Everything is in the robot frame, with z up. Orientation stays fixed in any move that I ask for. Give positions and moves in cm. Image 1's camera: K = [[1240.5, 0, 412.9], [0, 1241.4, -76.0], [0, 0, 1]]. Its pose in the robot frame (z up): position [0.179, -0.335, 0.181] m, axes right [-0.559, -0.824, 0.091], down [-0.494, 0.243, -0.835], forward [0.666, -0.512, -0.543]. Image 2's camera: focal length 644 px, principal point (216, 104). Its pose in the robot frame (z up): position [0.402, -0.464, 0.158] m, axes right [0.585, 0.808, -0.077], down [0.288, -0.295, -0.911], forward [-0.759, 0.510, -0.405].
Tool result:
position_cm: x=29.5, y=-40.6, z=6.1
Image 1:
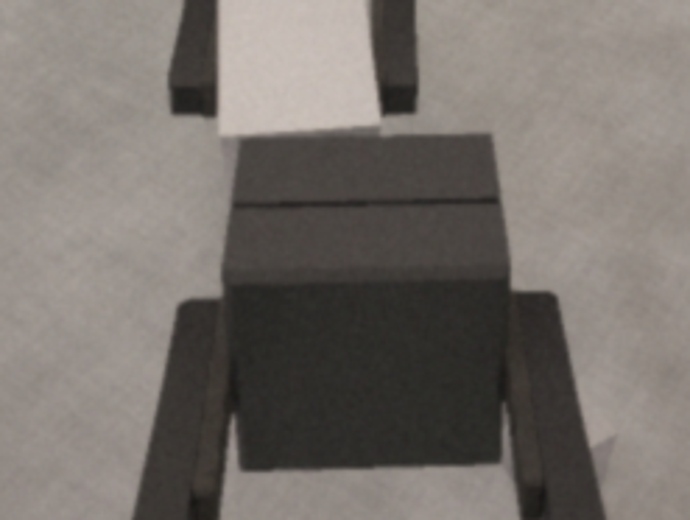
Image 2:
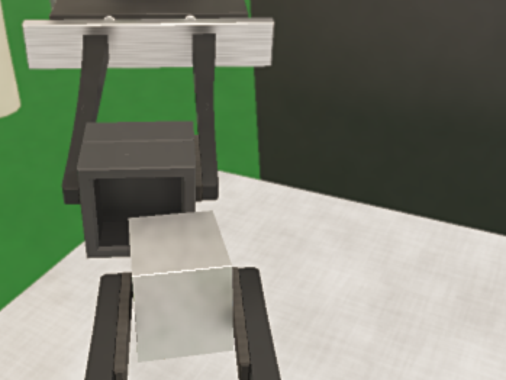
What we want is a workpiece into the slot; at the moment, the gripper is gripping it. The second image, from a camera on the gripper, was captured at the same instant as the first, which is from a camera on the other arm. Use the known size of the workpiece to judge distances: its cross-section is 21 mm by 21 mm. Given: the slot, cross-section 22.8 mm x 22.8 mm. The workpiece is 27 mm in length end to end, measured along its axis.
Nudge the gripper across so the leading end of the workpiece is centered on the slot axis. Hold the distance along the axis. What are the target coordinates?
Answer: x=29.1, y=-41.3, z=6.4
